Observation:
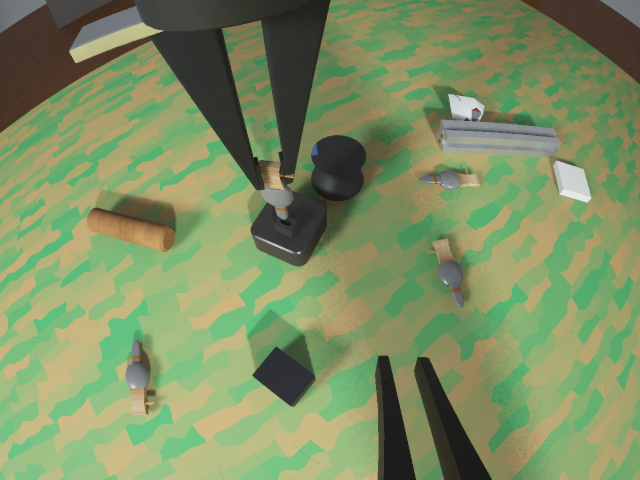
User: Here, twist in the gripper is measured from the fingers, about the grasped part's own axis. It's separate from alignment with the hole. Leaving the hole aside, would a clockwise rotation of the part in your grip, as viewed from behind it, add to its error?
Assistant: Yes
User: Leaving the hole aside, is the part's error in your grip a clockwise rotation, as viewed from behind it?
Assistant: Yes
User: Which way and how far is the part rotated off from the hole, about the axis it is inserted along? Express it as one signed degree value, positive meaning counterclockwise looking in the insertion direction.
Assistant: +13°
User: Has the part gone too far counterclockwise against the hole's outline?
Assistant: Yes
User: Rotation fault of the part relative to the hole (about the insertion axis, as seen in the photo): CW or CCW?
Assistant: CCW
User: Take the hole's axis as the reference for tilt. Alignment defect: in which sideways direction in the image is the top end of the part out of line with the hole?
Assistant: Left
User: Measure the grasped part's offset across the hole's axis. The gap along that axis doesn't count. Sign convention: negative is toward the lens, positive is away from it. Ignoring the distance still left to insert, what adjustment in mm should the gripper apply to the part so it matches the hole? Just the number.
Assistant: 1
